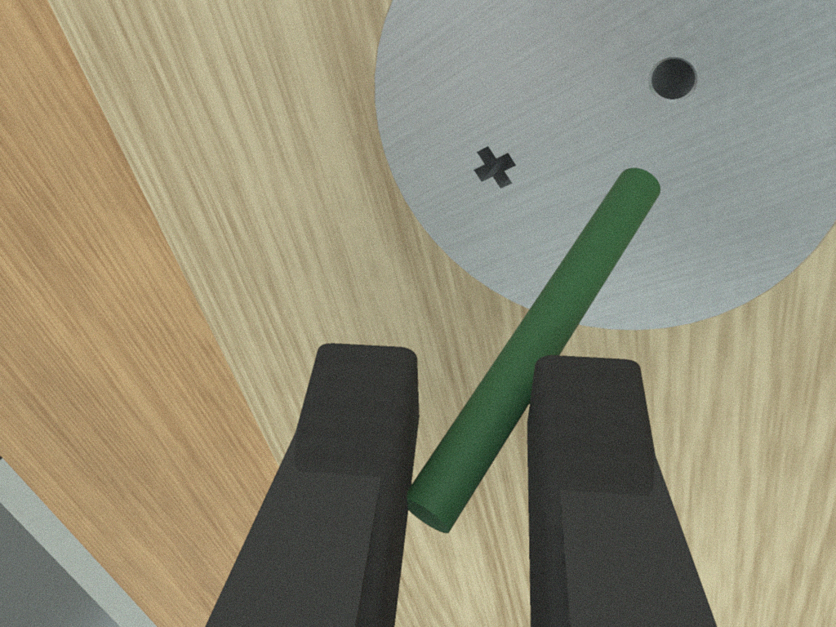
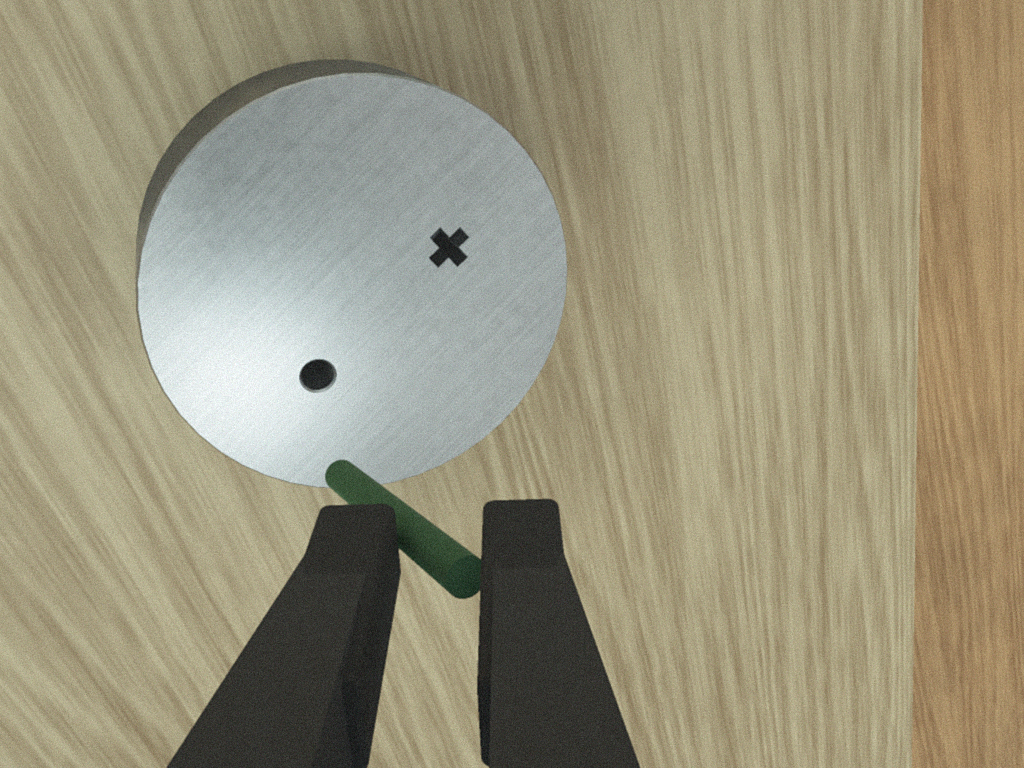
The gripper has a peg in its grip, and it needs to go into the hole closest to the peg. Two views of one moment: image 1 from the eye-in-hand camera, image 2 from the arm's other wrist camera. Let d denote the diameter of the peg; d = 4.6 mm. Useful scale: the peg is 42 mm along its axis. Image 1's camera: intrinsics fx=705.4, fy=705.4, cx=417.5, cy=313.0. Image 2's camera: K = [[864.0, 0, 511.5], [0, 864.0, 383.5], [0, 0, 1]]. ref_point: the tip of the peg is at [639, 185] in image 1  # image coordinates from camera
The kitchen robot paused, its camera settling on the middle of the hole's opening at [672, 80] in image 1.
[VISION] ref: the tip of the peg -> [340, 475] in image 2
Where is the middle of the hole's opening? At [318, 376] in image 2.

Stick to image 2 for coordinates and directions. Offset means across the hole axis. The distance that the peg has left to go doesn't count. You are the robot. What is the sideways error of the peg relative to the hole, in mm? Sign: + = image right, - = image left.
-2.6 mm
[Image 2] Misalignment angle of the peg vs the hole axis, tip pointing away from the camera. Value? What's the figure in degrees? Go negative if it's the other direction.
11
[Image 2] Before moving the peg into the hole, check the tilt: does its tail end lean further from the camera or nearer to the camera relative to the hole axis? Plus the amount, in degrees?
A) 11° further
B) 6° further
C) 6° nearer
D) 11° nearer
D
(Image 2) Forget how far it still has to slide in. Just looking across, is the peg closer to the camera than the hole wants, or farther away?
farther away
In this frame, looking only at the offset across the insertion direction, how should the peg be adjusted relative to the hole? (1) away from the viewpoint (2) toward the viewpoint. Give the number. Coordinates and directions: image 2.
2
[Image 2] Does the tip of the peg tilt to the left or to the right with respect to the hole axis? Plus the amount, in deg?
11° left
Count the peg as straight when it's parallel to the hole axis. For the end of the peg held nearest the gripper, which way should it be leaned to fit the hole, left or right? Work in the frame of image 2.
left
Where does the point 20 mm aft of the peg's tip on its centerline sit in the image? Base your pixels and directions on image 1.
[550, 322]
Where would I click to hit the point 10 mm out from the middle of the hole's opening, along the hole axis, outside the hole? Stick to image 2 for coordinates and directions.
[328, 400]
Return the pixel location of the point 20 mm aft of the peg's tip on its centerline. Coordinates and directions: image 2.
[390, 515]
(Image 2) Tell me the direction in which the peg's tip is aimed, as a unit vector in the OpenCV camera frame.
[-0.48, -0.16, 0.86]
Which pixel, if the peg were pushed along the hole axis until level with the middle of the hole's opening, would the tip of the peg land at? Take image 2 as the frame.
[305, 386]
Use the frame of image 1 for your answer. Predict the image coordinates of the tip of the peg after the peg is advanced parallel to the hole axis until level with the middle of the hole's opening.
[692, 72]
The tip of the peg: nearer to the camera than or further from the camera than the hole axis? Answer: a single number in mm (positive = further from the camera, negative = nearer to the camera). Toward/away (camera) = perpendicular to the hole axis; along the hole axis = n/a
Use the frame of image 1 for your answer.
-2.0
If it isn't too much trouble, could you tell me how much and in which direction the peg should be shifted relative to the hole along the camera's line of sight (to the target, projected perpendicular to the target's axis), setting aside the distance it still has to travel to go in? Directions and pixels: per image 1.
2.0 mm away from the camera
